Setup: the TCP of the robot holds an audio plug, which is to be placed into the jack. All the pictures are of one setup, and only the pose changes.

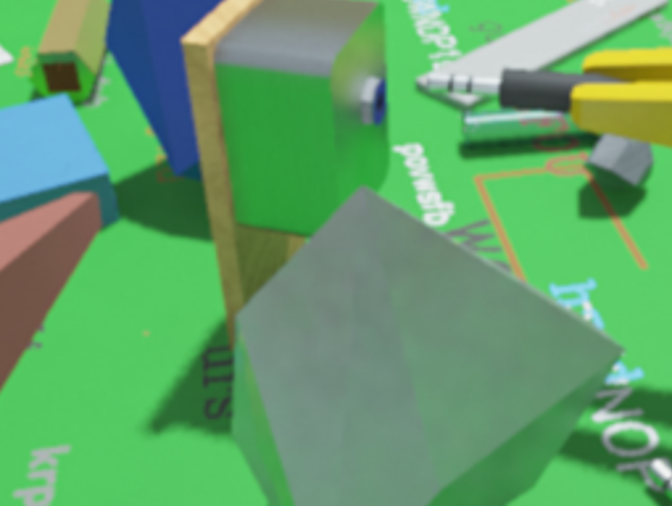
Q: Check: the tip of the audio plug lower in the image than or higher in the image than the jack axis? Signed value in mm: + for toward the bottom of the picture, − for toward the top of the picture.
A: -5
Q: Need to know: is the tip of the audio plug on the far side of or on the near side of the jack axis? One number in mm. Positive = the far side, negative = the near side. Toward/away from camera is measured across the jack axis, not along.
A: 1
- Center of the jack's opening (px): (380, 102)
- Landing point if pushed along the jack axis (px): (384, 76)

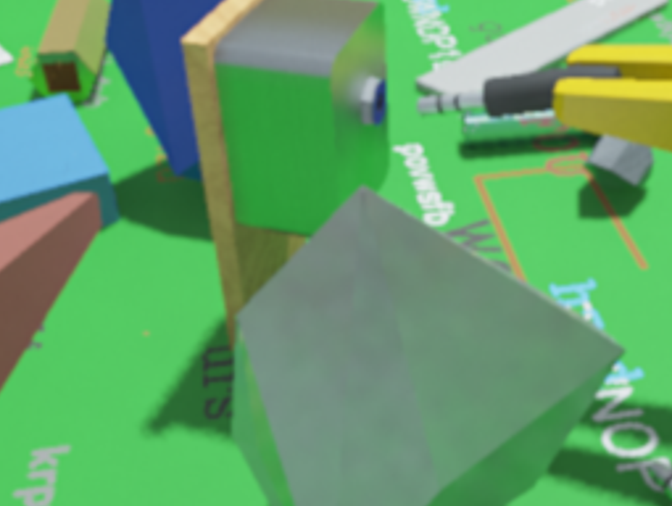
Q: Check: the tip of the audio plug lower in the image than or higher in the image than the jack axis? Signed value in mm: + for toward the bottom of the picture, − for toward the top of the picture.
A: 0
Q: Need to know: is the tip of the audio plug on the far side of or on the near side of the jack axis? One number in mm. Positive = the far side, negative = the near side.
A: 0
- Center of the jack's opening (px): (380, 102)
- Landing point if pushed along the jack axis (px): (380, 102)

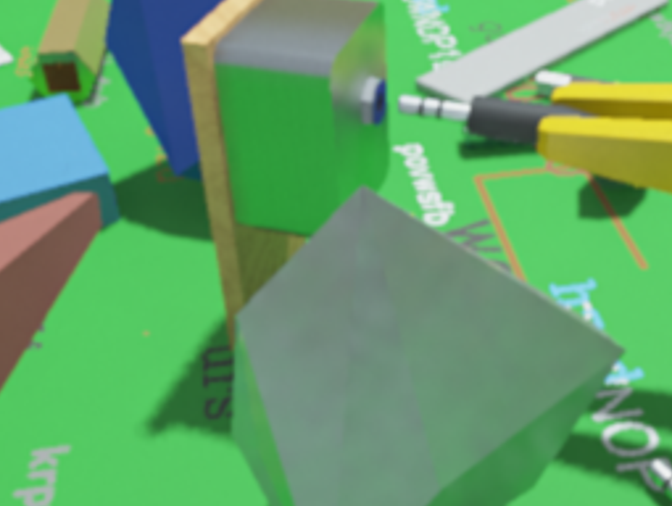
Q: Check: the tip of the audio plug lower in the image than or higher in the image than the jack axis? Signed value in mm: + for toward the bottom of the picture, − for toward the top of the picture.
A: 0
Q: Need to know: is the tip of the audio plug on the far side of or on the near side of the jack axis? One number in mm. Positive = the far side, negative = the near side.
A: 0
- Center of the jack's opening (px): (380, 102)
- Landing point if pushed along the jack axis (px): (380, 102)

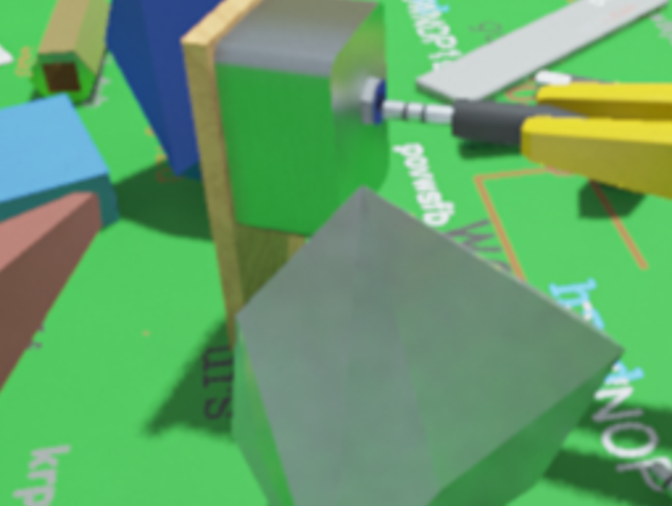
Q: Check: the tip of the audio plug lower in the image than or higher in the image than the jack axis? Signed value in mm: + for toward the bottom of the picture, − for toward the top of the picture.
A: 1
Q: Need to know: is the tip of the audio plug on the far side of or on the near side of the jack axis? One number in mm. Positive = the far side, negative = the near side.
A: -3
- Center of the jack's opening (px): (380, 102)
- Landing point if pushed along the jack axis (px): (374, 108)

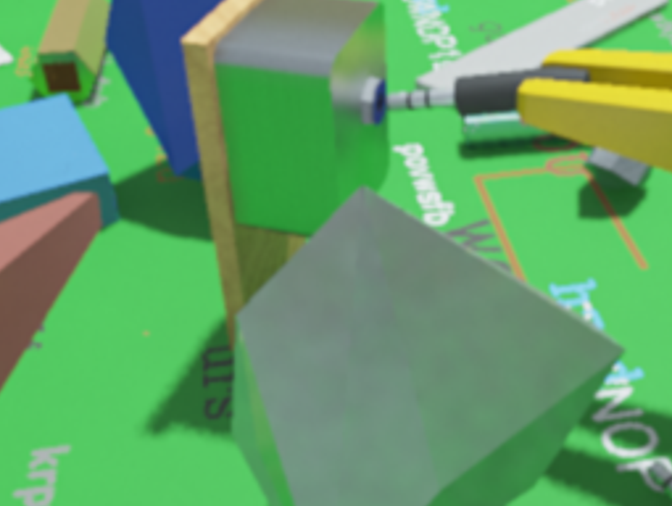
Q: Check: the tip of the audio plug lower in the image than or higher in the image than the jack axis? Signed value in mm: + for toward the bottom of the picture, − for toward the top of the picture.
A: 0
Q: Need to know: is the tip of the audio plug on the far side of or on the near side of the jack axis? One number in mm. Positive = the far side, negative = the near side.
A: 0
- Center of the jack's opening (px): (380, 102)
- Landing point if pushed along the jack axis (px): (380, 102)

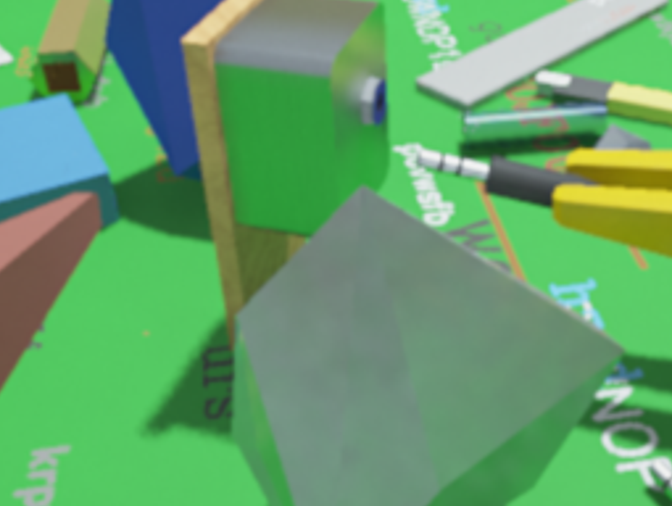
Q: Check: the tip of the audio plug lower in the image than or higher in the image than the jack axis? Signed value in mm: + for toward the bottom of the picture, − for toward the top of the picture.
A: 9
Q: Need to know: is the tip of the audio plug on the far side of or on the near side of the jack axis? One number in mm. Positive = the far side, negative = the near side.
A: 3
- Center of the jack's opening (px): (380, 102)
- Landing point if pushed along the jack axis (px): (378, 152)

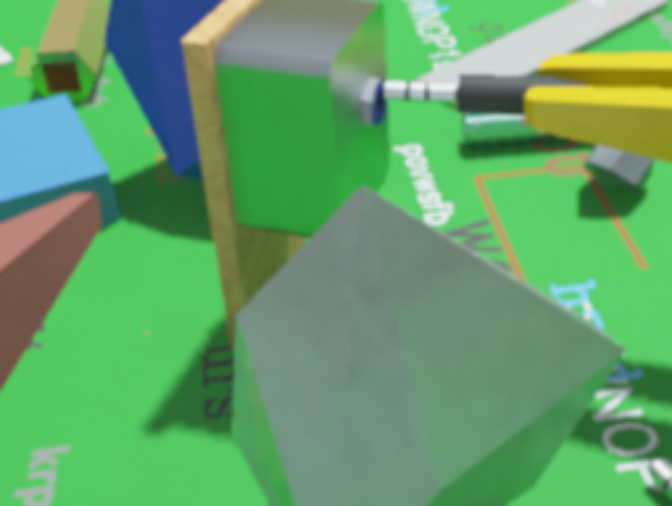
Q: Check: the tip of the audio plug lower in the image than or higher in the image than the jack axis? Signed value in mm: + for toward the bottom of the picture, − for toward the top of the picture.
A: -2
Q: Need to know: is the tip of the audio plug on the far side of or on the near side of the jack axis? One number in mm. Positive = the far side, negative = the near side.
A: 0
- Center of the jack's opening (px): (380, 102)
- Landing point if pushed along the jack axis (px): (381, 90)
